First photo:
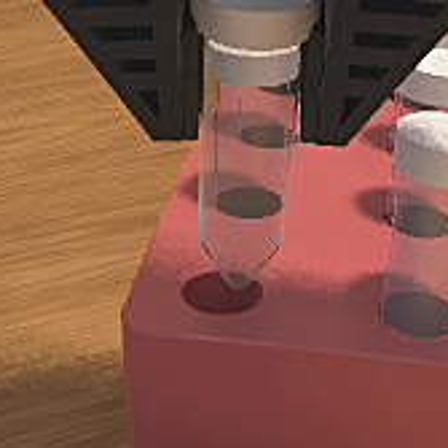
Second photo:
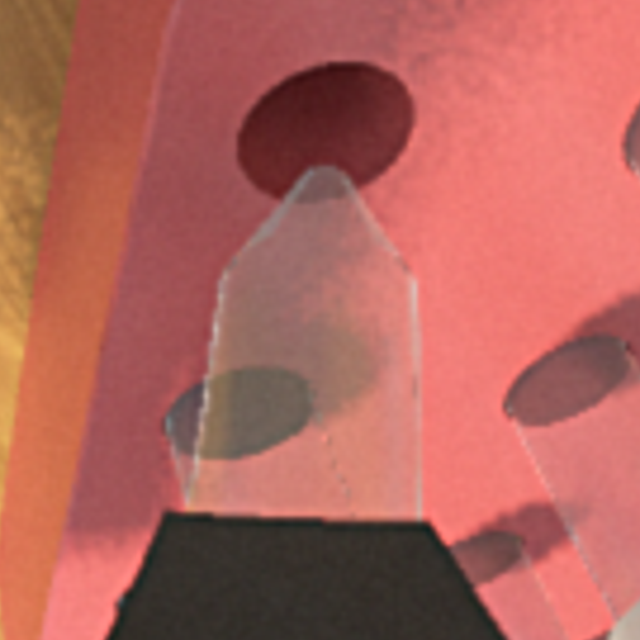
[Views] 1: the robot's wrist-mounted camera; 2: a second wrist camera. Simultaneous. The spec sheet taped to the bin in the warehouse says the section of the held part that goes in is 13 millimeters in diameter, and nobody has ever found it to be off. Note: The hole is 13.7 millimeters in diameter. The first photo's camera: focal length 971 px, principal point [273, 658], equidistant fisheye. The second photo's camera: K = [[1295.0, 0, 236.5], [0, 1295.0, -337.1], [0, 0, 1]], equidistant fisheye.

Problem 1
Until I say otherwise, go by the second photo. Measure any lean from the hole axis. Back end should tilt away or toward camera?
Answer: away
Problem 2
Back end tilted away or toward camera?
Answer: toward
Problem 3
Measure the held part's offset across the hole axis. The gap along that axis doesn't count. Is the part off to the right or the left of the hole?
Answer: It's off to the left.
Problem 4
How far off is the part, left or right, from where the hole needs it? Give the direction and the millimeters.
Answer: 1.5 mm left
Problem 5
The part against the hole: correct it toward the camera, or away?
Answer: toward the camera
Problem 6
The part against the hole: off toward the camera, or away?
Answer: away
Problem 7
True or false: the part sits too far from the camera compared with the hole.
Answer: True
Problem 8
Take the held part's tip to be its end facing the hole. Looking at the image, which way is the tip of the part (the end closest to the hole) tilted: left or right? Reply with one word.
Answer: right
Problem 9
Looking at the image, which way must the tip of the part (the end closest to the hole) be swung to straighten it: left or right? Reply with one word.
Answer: left
